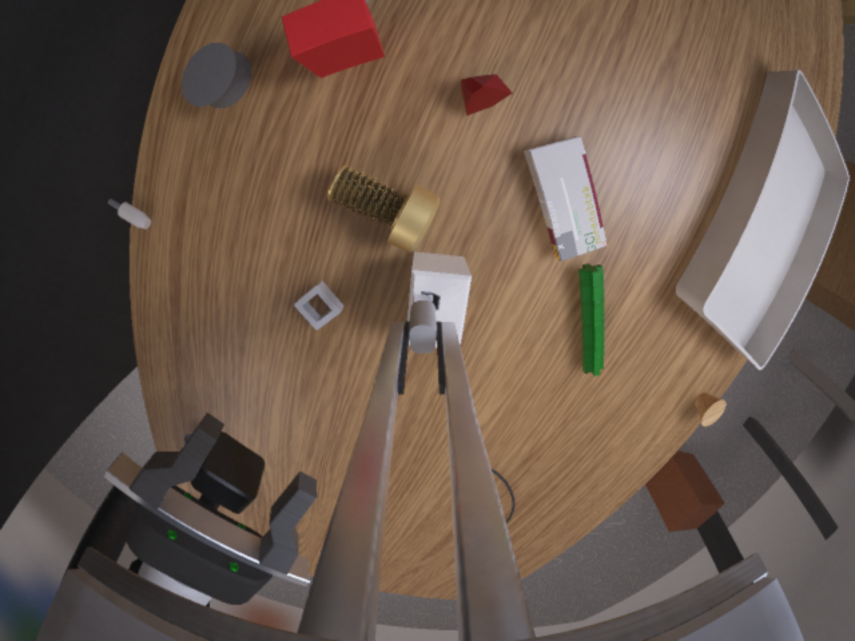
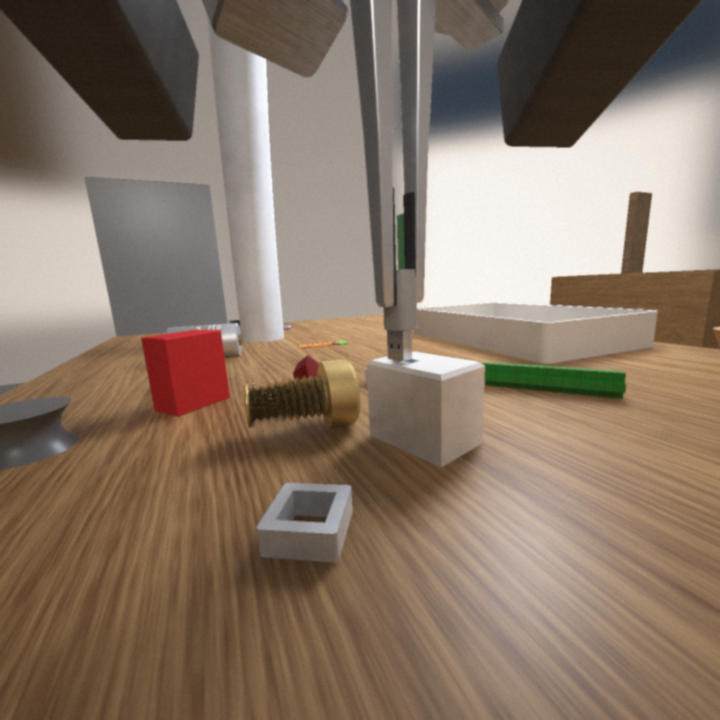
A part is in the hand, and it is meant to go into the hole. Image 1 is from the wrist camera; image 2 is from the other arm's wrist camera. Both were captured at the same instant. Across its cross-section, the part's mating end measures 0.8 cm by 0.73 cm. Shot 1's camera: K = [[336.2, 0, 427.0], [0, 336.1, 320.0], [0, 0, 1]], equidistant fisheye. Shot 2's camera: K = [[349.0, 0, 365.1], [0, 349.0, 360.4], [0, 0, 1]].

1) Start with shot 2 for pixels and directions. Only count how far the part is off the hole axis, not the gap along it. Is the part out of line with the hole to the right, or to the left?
left
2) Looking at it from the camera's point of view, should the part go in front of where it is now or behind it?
behind
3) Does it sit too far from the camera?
No.
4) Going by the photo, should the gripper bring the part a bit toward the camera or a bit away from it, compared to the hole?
A bit away from the camera, 2.3 mm.
